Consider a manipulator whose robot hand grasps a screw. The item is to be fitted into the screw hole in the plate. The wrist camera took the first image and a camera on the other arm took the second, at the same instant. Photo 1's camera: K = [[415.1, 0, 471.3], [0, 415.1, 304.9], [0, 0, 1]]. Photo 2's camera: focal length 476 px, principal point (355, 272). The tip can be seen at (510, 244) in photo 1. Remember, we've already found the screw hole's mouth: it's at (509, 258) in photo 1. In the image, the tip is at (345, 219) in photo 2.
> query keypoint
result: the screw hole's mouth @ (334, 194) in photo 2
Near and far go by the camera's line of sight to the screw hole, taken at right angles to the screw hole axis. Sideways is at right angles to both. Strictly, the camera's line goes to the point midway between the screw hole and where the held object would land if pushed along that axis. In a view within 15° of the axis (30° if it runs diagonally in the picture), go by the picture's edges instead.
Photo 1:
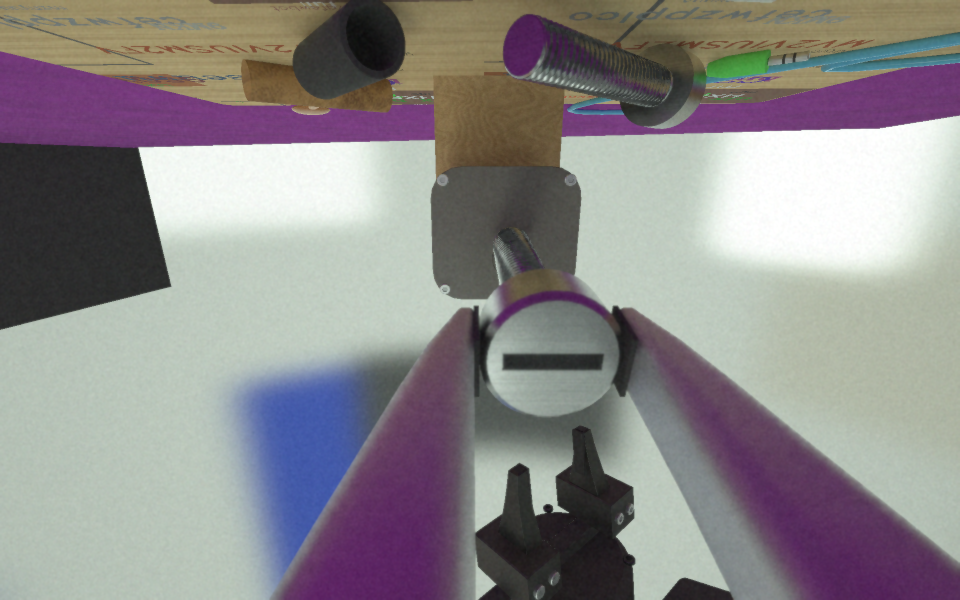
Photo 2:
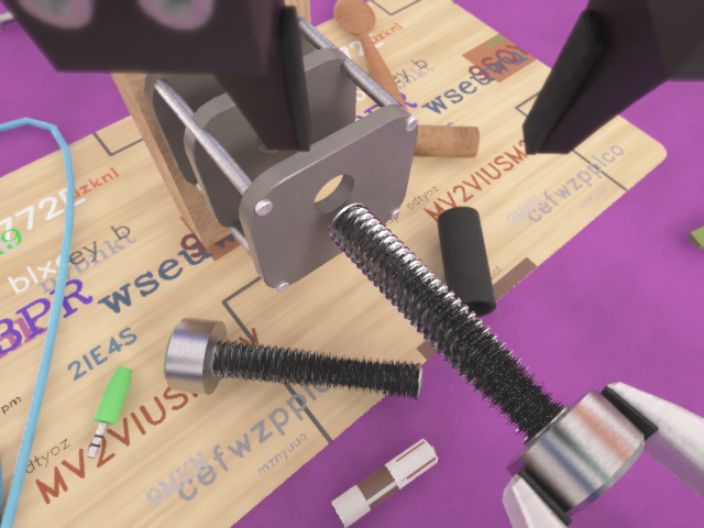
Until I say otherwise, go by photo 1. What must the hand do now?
Tilt the screw's back end 4 degrees up in the image, pivoting on its tip. Shift the screw 7.6 mm down in the image. Then guide it straight in.
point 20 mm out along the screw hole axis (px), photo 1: (514, 269)
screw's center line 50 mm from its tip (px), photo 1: (524, 282)
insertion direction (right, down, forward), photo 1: [0.00, -0.32, 0.95]
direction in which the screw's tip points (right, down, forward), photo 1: [0.00, -0.38, 0.93]
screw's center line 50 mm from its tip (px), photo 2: (452, 328)
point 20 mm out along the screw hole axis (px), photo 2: (373, 237)
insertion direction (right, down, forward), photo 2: [-0.61, -0.70, 0.36]
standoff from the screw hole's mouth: 5.7 mm
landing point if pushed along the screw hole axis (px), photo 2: (335, 208)
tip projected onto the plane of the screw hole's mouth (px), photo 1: (509, 242)
